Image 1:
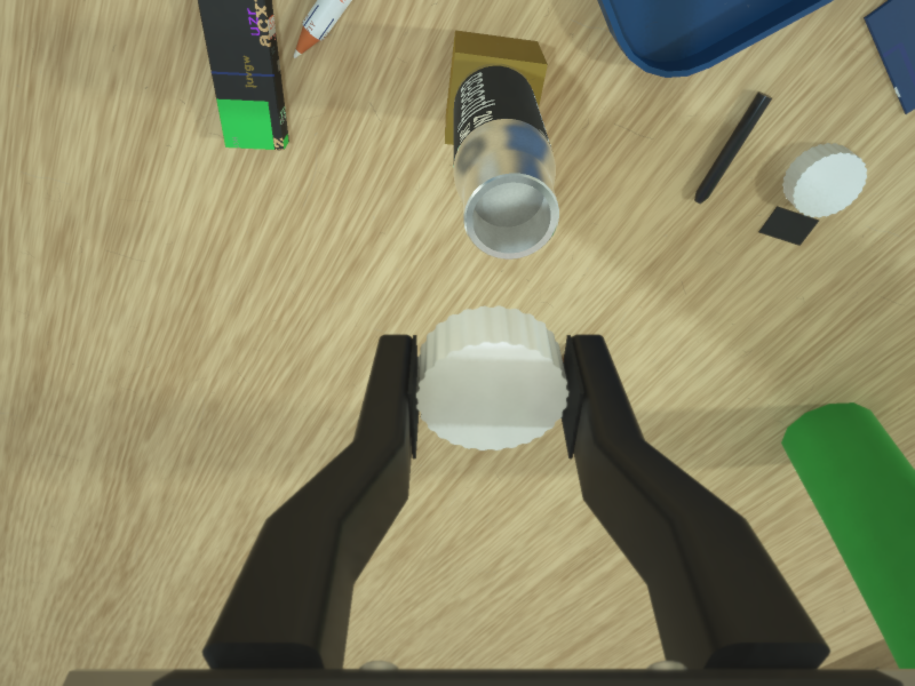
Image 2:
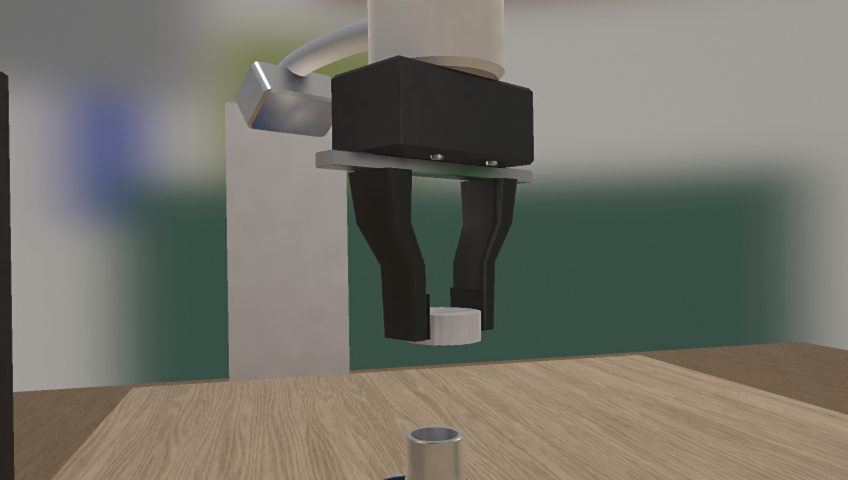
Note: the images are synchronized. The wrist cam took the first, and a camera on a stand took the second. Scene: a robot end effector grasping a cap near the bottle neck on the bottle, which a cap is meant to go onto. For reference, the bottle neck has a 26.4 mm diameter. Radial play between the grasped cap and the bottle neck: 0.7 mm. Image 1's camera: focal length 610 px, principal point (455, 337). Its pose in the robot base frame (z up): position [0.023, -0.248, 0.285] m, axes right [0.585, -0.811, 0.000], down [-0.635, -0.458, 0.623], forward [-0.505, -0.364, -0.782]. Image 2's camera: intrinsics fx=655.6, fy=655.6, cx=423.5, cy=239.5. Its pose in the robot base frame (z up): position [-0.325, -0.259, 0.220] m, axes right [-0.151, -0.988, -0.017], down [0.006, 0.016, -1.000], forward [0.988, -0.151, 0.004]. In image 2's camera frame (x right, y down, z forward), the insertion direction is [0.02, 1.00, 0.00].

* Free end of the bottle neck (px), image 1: (511, 219)
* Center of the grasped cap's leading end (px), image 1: (489, 363)
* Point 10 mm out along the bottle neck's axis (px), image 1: (514, 237)
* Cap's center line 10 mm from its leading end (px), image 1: (491, 393)
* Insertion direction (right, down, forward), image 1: [0.00, -0.62, 0.78]
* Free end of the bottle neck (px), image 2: (434, 433)
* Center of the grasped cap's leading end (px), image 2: (442, 339)
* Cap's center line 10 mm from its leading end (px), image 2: (442, 316)
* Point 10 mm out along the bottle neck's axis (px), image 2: (434, 411)
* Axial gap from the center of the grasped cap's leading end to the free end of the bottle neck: 45.0 mm
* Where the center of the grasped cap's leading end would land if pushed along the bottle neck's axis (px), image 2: (444, 443)
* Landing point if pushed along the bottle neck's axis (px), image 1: (482, 261)
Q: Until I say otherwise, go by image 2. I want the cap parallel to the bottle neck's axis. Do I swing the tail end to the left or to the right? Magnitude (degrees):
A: Left, 0.9°
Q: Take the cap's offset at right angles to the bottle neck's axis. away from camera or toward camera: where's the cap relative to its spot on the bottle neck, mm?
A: toward camera, 14.9 mm
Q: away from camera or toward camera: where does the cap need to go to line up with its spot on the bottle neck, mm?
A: away from camera, 14.9 mm
